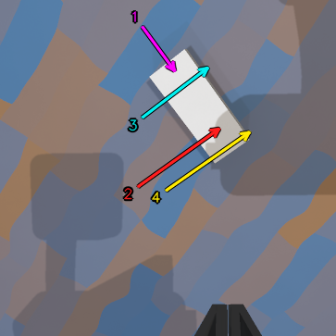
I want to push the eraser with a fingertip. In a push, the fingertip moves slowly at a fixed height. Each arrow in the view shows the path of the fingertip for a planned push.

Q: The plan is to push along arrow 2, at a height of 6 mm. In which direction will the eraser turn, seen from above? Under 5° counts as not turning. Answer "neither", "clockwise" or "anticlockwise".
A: anticlockwise
